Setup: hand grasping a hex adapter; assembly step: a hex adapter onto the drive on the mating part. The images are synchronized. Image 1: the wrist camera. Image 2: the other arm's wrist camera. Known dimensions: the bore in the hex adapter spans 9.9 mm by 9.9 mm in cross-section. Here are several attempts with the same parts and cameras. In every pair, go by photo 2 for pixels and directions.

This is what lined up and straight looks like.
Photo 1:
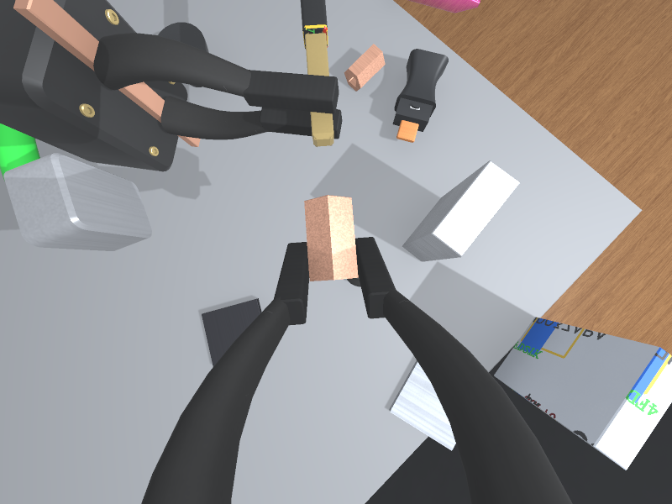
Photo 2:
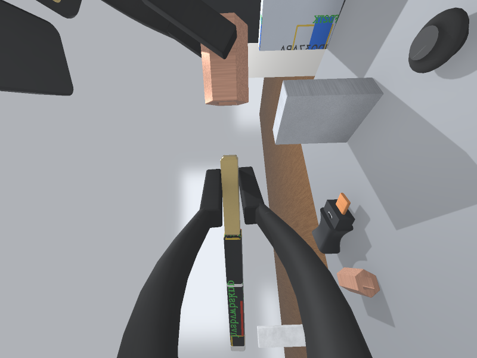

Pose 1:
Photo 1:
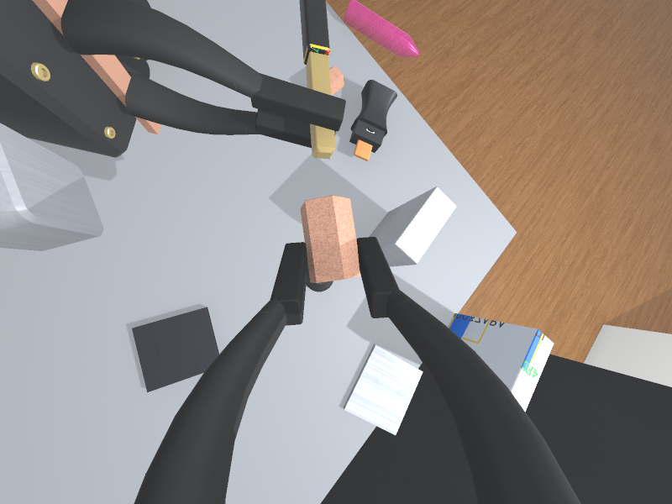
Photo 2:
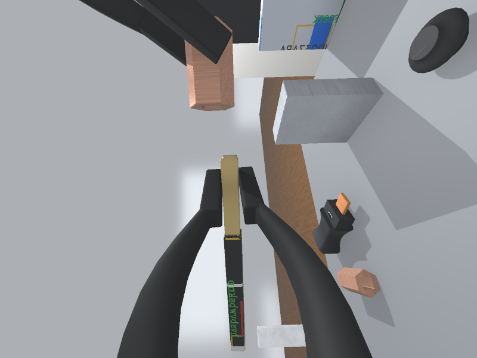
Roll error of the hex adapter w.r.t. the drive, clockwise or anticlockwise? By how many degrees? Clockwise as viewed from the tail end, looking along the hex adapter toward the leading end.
0 degrees
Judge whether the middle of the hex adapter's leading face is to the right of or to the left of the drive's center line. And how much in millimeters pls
left, 7.7 mm
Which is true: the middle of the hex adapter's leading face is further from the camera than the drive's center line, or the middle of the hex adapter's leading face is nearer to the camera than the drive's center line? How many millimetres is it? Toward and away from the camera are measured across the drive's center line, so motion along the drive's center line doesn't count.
nearer, 2.7 mm
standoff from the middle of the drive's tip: 25.4 mm

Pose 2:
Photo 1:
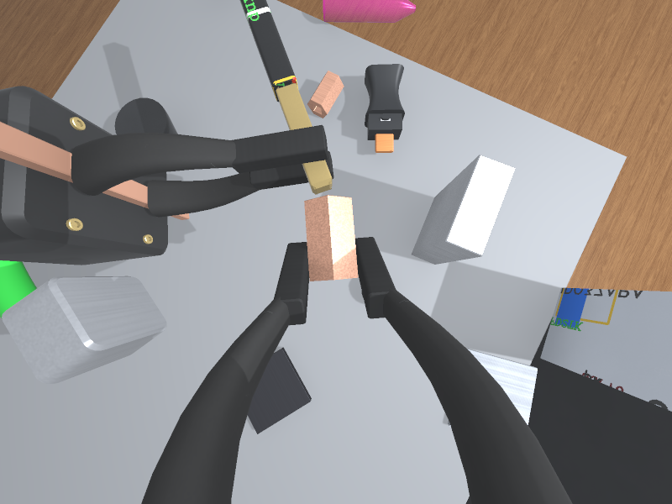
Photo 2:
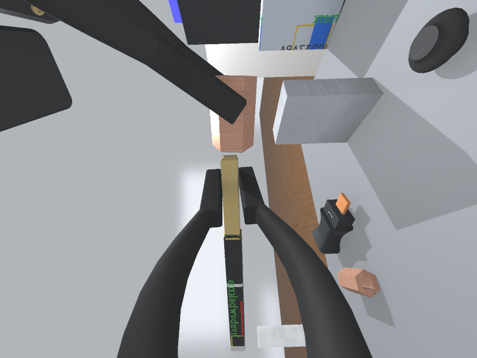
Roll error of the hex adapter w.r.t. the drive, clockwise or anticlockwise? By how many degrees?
0 degrees
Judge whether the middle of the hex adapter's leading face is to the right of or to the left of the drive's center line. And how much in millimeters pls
right, 2.2 mm
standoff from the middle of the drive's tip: 5.7 mm

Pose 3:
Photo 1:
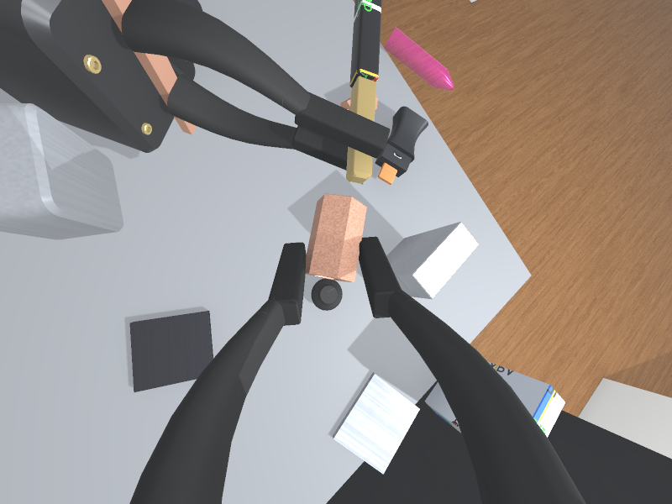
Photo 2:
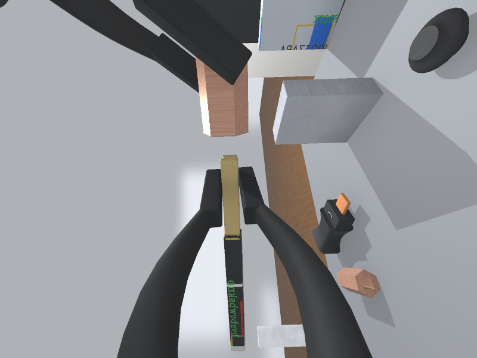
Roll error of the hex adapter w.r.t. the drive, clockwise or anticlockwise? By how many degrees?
clockwise, 2 degrees
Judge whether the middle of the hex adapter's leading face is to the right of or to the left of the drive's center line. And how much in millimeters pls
left, 1.3 mm
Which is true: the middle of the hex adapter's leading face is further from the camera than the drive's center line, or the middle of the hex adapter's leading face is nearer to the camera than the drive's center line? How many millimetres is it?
nearer, 7.6 mm
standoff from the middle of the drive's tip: 12.6 mm

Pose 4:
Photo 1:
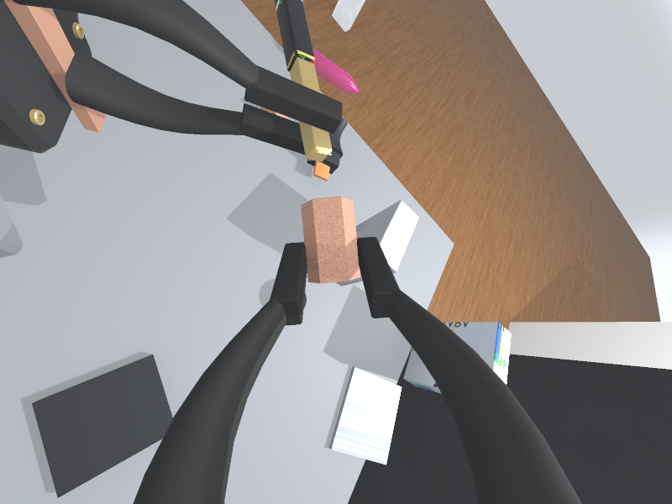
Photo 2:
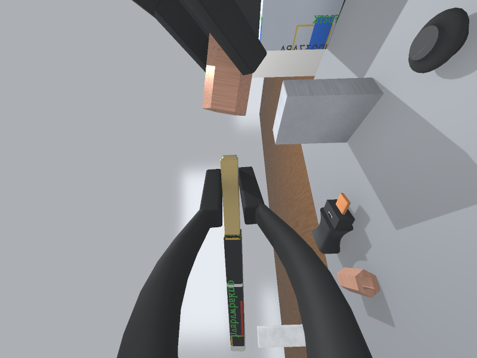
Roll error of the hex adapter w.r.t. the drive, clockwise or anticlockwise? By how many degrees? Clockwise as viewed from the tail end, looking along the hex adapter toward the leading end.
anticlockwise, 3 degrees
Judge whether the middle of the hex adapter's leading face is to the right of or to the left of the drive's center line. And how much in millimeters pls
left, 1.7 mm
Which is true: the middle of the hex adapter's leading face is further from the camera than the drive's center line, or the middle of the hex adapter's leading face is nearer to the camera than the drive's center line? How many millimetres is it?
nearer, 1.7 mm
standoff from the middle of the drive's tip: 23.1 mm
